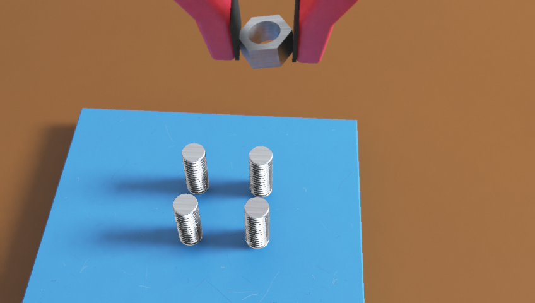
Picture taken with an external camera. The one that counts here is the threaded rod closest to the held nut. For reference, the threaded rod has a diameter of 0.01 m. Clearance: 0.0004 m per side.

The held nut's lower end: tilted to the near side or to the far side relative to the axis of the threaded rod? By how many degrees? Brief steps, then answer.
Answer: Lower end at x=268, y=51
10 mm back along its center line: x=263, y=28
If it were straight, that would be at x=268, y=28
The difference has a component of 0.2 px to the far side
At about 2.09 px/mm, that's 0.2 / 2.09 = 0.1 mm
Its top leans asin(0.1 / 10) = 1° that way, so its lower end points to the near side
Answer: 1° to the near side
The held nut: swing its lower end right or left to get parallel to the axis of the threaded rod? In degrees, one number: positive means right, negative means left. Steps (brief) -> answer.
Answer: Lower end at x=268, y=51
10 mm back along its center line: x=263, y=28
If it were straight, that would be at x=268, y=28
The difference has a component of 5.5 px left
At about 3.09 px/mm, that's 5.5 / 3.09 = 1.8 mm
Its top leans asin(1.8 / 10) = 10° that way, so its lower end points right
Answer: -10
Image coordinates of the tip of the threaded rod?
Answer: x=260, y=154
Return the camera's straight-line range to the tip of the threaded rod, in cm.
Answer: 26.0 cm
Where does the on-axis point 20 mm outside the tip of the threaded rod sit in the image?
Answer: x=260, y=123
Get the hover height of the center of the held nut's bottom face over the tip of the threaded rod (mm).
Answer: 57.5
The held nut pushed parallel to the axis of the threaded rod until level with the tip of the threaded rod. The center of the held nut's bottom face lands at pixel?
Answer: x=267, y=155
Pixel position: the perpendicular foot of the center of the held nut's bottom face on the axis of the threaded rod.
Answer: x=260, y=50
